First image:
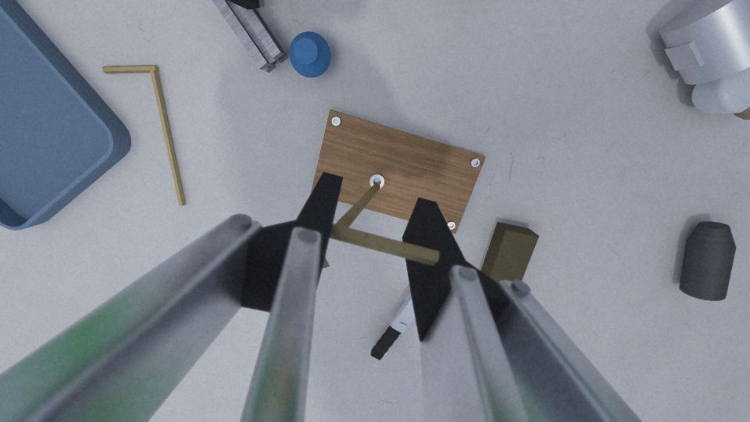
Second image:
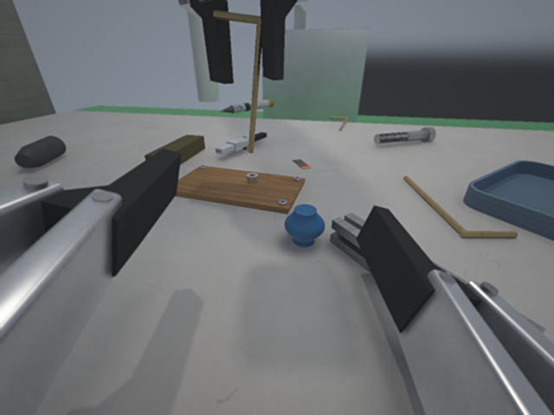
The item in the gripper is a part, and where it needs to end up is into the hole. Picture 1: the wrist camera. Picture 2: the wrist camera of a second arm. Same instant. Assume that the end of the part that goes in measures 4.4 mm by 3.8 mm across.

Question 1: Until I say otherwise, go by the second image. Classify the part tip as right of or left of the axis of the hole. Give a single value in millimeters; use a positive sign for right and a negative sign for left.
-0.4
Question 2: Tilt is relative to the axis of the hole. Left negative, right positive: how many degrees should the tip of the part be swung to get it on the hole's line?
6.5°
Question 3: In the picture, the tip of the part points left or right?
left
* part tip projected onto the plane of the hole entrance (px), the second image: (251, 175)
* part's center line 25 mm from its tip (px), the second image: (253, 120)
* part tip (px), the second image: (250, 152)
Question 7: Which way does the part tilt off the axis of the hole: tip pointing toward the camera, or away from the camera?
away
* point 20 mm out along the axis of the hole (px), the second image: (251, 151)
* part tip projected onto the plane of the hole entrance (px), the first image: (377, 179)
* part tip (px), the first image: (376, 186)
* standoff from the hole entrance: 19.4 mm
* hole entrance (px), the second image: (252, 175)
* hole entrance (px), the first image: (377, 181)
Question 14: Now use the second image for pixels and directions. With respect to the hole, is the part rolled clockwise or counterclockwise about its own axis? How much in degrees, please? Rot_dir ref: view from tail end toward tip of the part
Can't tell exactly from this view: somewhere between 10.0° clockwise and 25.0° counterclockwise. A closer look or another angle would help.
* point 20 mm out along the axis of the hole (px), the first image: (376, 188)
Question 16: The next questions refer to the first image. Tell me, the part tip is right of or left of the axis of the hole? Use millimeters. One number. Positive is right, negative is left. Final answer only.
+0.2
